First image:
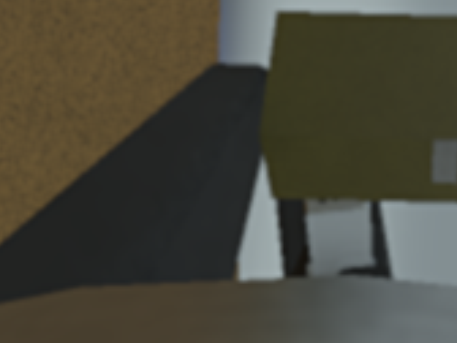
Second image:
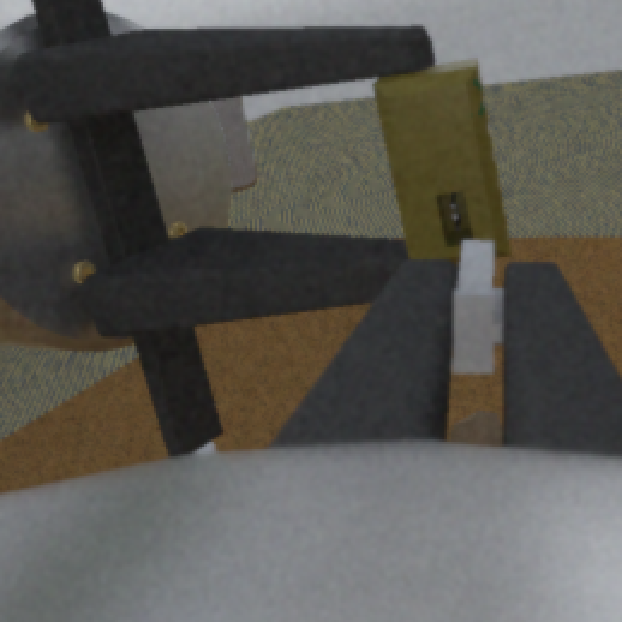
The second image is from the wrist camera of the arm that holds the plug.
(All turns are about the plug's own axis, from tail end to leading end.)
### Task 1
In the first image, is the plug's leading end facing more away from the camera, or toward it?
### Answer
toward
